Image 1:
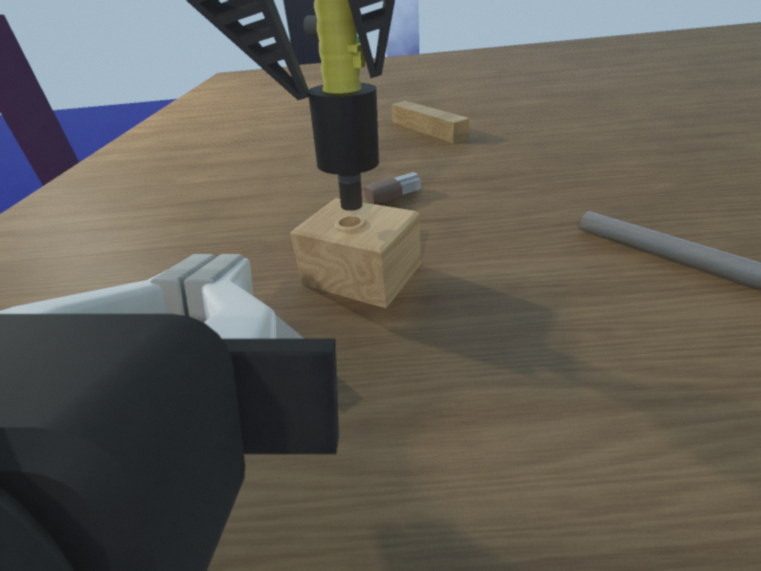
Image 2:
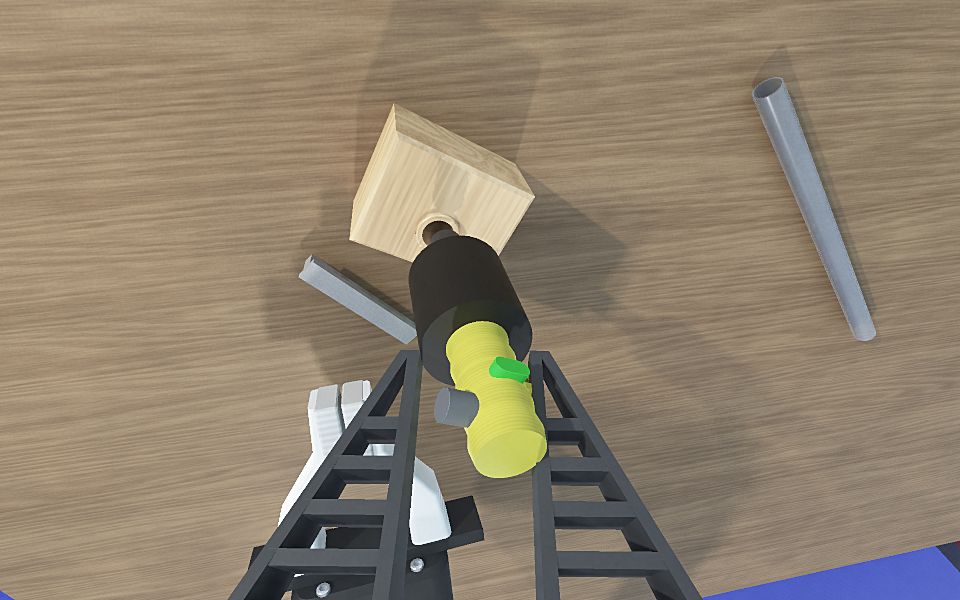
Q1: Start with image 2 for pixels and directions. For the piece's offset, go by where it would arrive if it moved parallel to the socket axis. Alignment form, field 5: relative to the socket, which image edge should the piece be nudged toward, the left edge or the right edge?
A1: Left edge
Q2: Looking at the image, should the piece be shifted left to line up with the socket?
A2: Yes
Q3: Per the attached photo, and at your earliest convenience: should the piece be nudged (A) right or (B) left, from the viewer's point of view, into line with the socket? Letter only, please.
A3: B
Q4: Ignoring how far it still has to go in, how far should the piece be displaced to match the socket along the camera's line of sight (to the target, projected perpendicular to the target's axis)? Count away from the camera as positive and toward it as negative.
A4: +1 mm
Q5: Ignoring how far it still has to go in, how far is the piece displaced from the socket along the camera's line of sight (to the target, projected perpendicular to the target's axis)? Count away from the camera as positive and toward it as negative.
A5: -1 mm
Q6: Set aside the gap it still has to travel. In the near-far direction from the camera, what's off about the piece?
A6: It's too near the camera.
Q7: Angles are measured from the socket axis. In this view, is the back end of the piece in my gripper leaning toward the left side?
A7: No
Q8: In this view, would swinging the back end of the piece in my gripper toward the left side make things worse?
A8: No
